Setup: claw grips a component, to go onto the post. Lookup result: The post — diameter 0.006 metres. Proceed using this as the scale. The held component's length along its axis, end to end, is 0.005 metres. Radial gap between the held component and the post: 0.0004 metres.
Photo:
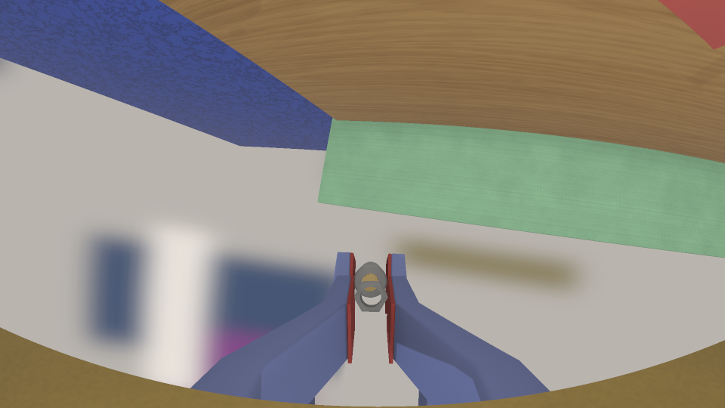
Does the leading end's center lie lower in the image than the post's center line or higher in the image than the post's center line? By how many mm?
4 mm lower

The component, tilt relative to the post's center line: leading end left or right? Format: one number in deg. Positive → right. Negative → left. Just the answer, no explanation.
3

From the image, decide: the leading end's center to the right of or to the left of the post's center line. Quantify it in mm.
0 mm

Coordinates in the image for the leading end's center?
(371, 295)

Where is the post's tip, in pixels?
(370, 283)

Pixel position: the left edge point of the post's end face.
(361, 283)

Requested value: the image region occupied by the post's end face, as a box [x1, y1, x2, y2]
[361, 274, 378, 291]

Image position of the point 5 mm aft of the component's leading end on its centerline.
(370, 297)

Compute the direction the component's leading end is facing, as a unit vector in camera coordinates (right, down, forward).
[0.07, 0.13, 0.99]

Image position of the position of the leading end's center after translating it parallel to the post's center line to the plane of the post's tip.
(371, 294)
